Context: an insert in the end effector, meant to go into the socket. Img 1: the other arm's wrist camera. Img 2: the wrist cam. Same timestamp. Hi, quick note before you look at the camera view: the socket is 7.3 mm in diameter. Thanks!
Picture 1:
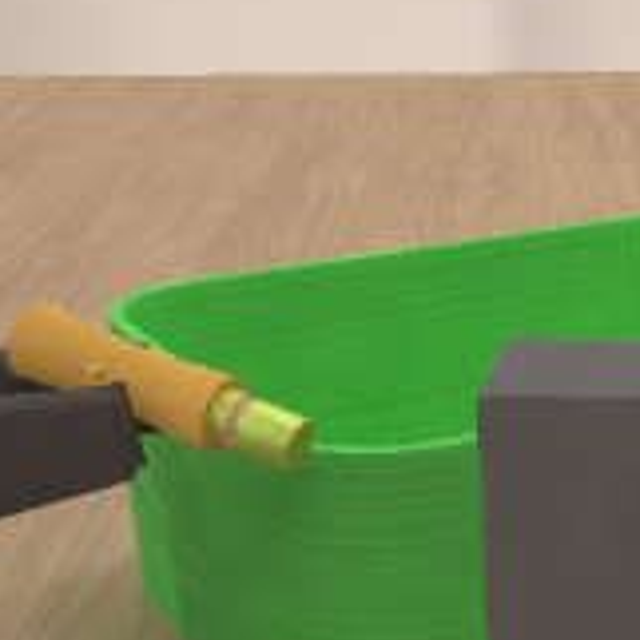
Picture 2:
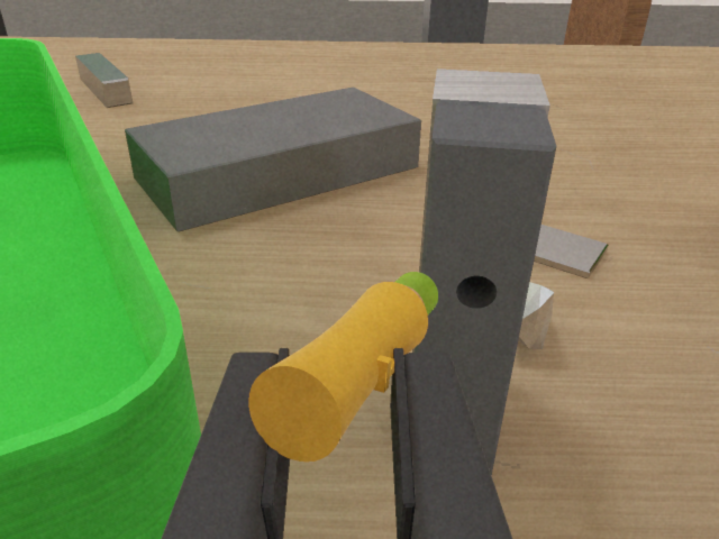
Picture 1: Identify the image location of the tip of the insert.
(299, 446)
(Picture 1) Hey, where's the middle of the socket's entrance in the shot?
(499, 613)
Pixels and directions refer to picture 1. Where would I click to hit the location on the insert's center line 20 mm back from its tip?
(149, 386)
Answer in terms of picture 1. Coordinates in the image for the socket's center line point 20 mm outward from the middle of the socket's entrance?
(322, 608)
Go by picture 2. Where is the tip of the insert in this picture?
(416, 293)
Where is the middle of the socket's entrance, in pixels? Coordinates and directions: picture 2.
(476, 292)
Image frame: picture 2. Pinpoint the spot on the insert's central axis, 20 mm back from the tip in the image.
(362, 347)
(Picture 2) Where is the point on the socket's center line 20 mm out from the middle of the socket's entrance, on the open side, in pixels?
(478, 365)
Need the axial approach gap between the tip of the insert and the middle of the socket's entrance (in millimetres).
24.0
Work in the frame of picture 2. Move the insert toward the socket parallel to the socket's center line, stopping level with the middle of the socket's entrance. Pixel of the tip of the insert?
(425, 213)
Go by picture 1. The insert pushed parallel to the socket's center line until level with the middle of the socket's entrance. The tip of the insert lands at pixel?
(507, 451)
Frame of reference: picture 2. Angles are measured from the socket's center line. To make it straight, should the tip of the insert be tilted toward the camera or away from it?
The tip should be tilted 16° toward the camera.
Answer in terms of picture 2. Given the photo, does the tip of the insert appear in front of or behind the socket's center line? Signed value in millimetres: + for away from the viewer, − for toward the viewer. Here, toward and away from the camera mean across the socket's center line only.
-16.1
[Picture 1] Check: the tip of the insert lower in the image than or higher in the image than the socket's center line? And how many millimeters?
18.3 mm higher
